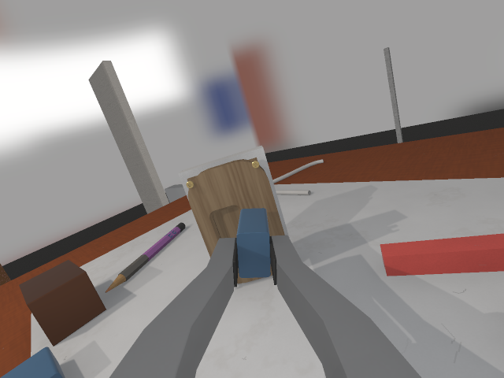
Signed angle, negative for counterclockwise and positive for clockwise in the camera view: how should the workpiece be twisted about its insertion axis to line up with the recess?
-14°

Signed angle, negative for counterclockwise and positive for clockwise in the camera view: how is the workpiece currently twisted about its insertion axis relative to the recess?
14°

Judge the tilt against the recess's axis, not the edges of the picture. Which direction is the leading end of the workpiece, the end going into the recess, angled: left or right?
right

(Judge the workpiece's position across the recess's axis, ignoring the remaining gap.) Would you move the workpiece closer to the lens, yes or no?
No

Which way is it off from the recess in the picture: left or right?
Right
